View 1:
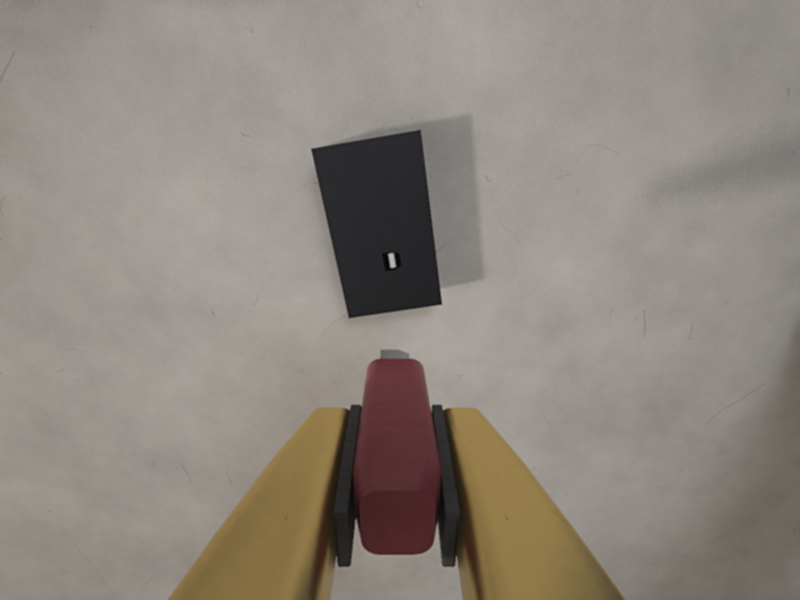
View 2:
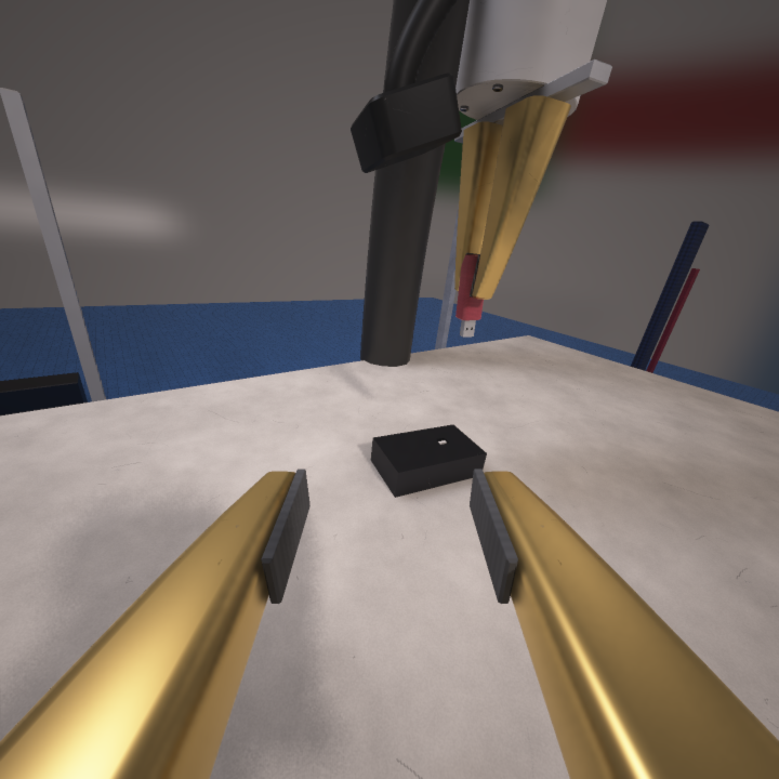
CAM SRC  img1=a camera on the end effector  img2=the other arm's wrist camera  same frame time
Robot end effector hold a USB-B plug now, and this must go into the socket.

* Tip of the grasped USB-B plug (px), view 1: [395, 363]
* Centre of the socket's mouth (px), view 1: [392, 261]
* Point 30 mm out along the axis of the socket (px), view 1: [391, 283]
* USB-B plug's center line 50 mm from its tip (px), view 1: [397, 517]
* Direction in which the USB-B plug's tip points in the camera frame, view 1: [-0.01, -0.32, 0.95]
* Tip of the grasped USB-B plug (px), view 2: [465, 335]
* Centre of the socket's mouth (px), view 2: [442, 441]
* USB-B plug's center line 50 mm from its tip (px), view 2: [475, 257]
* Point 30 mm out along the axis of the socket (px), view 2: [448, 407]
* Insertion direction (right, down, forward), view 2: [-0.10, 0.90, 0.42]
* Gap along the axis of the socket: 8.48 cm
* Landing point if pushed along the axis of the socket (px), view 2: [445, 439]
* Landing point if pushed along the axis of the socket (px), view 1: [395, 267]
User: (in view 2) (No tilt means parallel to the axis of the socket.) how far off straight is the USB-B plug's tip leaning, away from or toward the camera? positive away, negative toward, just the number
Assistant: +2°
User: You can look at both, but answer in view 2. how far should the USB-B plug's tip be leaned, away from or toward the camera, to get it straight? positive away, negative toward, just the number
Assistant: -2°
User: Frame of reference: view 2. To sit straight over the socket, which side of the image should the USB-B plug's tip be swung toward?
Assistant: Left
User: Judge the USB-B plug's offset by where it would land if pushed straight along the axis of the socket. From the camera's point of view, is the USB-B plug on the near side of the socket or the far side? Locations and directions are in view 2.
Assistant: The far side.
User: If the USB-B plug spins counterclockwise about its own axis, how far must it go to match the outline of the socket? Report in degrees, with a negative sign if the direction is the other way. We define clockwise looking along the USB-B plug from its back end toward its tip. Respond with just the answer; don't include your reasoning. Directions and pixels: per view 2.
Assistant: 9
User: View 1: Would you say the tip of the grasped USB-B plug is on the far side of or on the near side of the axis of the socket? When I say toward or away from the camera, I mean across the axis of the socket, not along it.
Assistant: Far side
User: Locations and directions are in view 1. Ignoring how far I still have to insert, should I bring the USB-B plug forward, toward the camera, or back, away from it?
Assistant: I should bring it forward.
